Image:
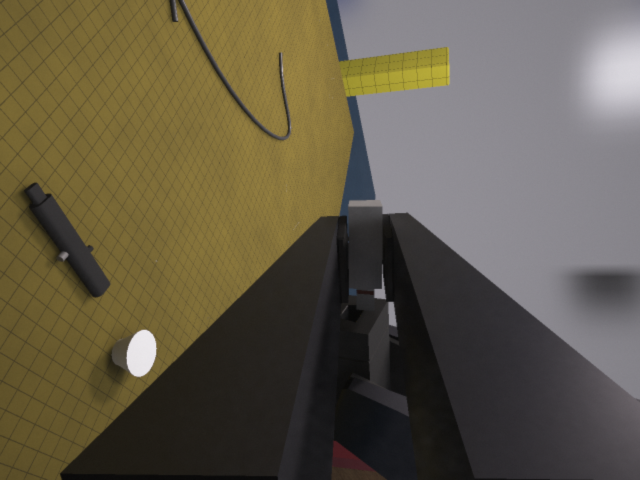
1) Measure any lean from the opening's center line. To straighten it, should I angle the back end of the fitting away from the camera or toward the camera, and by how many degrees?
Toward the camera, 8 degrees
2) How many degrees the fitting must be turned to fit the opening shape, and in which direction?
18° clockwise
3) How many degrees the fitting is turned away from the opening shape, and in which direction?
18° counterclockwise
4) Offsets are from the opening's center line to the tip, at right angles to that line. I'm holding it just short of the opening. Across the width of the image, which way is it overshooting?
To the right.
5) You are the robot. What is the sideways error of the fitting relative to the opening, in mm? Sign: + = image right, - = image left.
+3.7 mm
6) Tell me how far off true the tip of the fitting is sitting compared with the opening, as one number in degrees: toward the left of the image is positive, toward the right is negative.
2°
